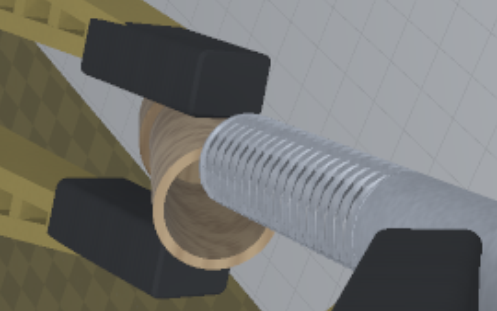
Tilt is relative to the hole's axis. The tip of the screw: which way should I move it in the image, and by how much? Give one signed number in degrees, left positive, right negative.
-21°

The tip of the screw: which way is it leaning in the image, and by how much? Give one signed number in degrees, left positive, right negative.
21°

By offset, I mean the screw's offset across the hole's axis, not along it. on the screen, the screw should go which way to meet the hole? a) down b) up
a

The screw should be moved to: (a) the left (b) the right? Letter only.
a
